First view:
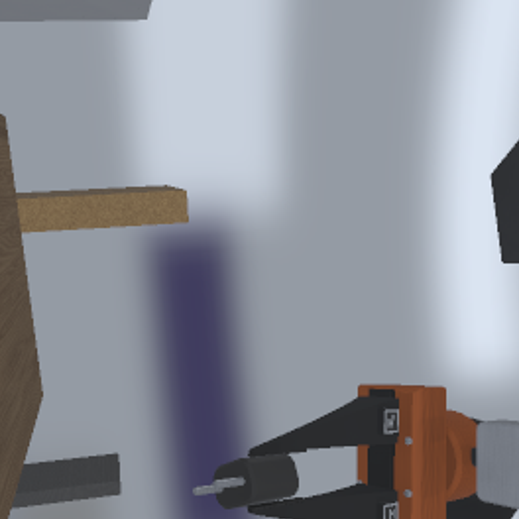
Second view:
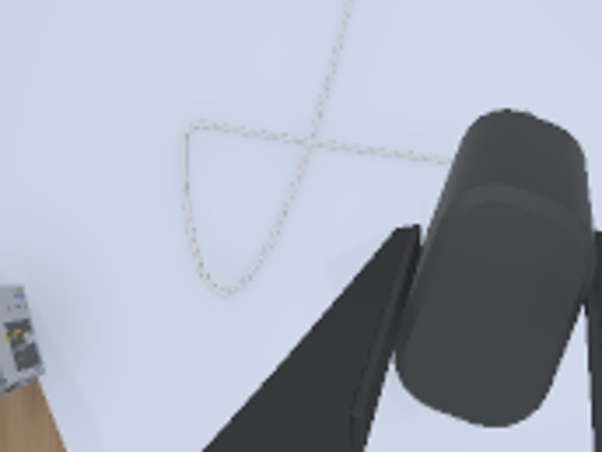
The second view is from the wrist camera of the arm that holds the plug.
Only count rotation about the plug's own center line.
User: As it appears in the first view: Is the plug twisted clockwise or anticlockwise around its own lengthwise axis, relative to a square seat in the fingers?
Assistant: Anticlockwise
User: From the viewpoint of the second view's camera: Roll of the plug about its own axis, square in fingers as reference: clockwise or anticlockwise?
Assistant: Clockwise
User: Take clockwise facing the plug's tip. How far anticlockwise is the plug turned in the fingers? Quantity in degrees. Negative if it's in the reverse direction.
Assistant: 20
